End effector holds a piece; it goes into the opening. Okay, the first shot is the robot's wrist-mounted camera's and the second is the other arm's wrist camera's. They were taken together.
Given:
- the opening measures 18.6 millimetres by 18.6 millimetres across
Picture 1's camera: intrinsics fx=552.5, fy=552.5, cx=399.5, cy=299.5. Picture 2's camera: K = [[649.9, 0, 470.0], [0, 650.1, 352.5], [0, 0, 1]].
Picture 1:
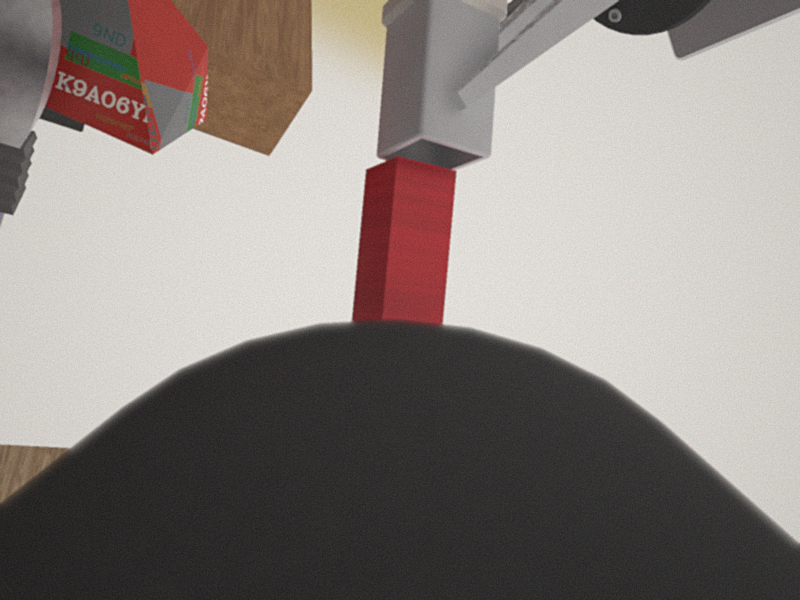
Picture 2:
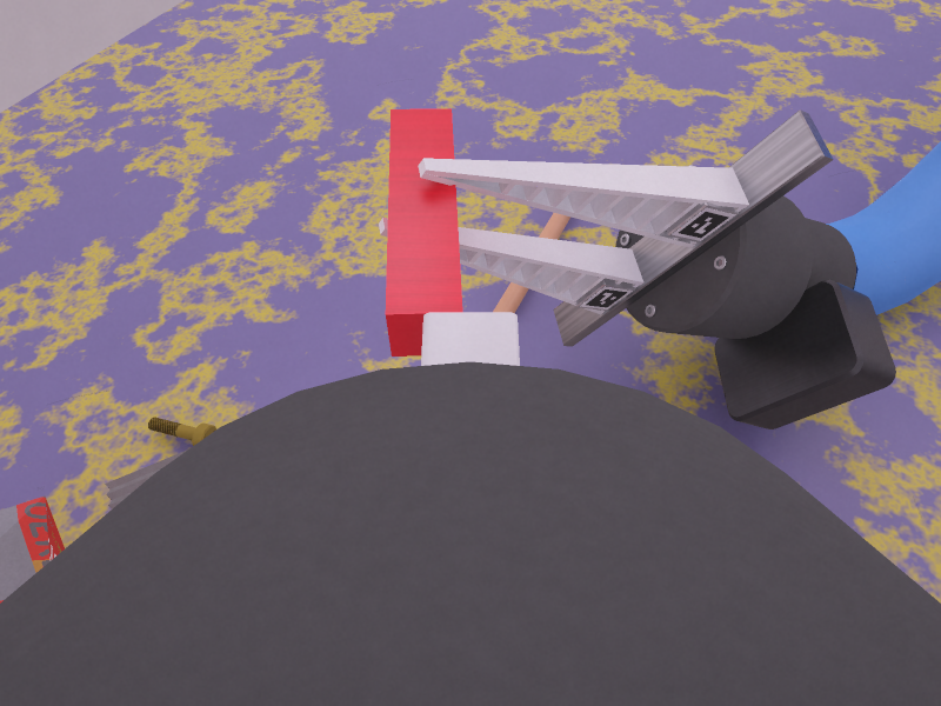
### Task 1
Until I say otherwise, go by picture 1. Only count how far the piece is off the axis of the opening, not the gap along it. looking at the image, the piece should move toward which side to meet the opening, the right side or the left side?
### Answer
the right side

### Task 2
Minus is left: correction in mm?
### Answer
5.6 mm

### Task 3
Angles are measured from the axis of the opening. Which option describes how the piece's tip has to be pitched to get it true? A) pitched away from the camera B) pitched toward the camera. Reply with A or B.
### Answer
A

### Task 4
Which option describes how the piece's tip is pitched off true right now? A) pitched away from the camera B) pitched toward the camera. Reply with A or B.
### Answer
B

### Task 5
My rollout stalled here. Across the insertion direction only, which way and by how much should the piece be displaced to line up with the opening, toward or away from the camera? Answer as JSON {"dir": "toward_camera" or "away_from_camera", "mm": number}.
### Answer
{"dir": "toward_camera", "mm": 9.7}
